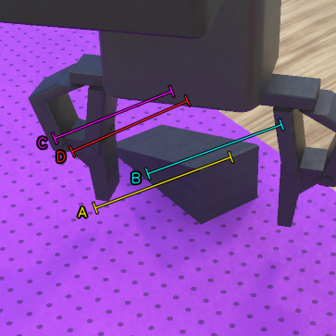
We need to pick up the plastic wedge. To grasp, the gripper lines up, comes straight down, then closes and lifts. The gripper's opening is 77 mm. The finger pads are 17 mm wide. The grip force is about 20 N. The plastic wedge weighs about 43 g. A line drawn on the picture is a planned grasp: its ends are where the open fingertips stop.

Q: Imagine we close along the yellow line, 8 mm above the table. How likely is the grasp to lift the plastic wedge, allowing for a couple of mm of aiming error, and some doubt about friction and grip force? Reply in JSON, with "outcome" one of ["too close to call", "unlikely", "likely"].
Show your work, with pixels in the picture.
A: Open fingertips: (95, 207) and (230, 157)
Way in: clear.
The fingers overlap it by 17 mm from their tips.
Width at the pads: 33 mm
Once gripped, the pads press on it head-on.
Weight: about 43 g
Center of mass: (192, 165), 1 mm horizontally from the middle of where it's gripped
The pads can hold that.
Answer: {"outcome": "likely"}
